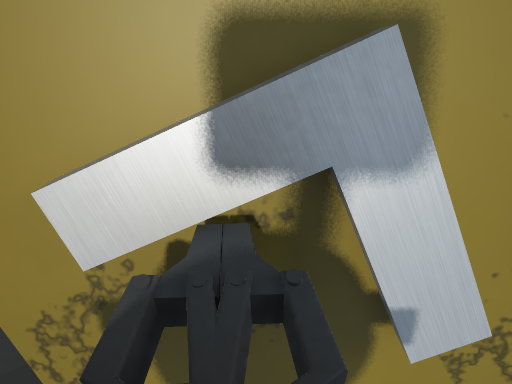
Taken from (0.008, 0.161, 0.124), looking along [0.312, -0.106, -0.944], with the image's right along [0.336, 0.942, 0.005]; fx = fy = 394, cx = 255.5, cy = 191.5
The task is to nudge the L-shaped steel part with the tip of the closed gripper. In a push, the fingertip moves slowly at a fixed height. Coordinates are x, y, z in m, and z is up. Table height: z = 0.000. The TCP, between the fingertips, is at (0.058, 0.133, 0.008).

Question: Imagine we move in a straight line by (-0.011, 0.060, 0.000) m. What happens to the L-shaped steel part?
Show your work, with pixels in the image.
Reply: The push goes from (224, 239) to (398, 146).
In the image, it goes mostly right.
The center of mass is at (305, 194).
The push's line passes through the center of mass.
Pushing right, through the center of mass, slides it with almost no turn.
Answer: It slides along with almost no turn.
